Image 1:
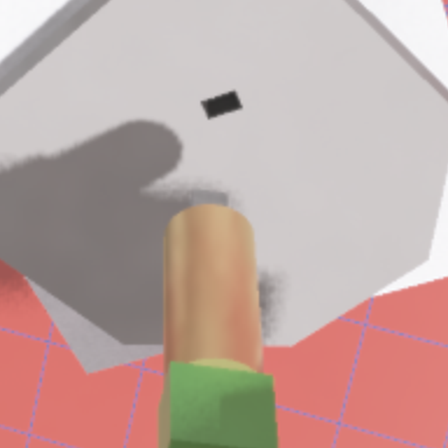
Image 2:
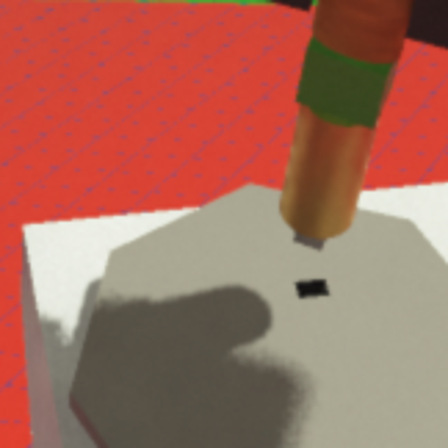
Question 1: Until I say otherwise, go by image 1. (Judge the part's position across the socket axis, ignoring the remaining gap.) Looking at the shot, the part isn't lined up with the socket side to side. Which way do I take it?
Right

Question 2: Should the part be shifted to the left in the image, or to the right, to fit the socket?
It should be shifted to the right.

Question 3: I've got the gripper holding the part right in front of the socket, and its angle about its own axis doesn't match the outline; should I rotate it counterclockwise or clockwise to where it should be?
Rotate it 31.9° counterclockwise.

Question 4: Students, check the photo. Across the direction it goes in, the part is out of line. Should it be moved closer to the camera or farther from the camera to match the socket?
Closer

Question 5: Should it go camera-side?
Yes.
